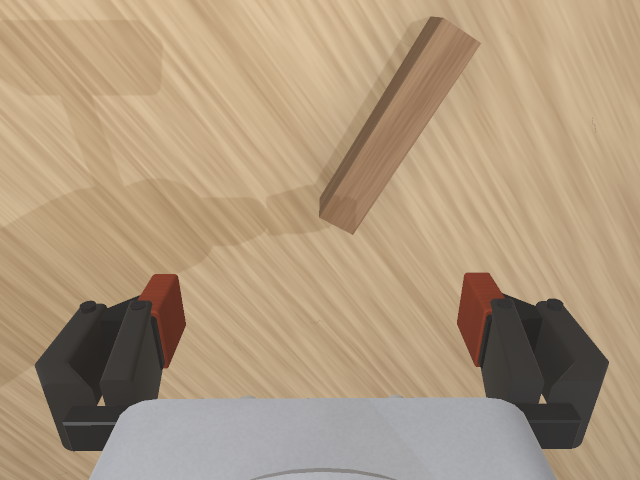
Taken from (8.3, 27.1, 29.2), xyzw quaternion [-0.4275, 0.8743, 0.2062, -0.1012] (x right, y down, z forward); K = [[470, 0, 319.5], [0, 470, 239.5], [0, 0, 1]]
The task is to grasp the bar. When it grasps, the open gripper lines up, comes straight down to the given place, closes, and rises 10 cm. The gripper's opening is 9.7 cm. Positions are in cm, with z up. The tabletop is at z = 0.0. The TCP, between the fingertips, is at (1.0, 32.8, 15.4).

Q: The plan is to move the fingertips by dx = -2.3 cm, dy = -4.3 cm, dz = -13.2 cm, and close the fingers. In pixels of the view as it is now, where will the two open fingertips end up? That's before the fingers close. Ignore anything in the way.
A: (319, 163) and (482, 162)

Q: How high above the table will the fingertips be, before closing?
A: 2.2 cm

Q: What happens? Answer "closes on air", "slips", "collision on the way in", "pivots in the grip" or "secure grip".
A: secure grip

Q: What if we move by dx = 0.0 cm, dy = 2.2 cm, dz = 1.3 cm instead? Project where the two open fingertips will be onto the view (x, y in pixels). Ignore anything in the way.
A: (126, 356) and (412, 354)

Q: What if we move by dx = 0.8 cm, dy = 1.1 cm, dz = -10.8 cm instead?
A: (208, 191) and (383, 190)

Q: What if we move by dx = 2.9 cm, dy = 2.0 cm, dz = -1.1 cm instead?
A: (93, 258) and (362, 257)

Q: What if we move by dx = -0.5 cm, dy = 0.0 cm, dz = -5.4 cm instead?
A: (220, 241) and (433, 240)
